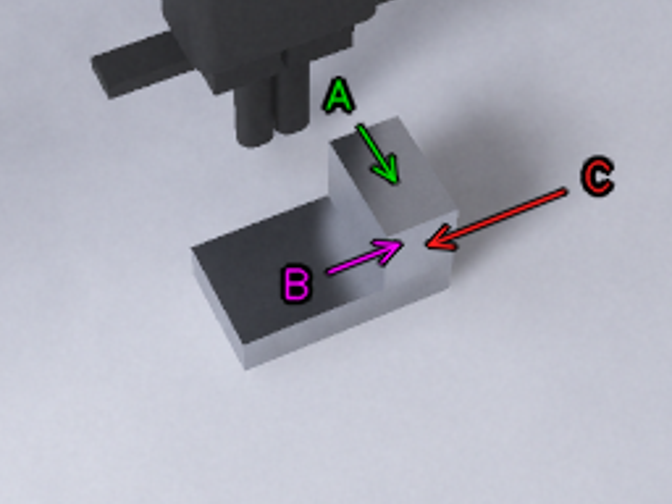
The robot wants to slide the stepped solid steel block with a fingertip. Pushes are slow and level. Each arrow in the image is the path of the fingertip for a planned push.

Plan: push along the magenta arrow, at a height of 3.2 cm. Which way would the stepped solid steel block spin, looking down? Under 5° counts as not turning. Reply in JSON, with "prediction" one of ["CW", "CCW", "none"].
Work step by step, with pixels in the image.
The push goes from (328, 272) to (398, 244).
In the image, it goes mostly right.
The center of mass is at (347, 243). Projected to the push's height, it's at (348, 214).
The push's line passes below the center of mass.
Pushing right, below the center of mass, turns it counterclockwise.
Answer: {"prediction": "CCW"}
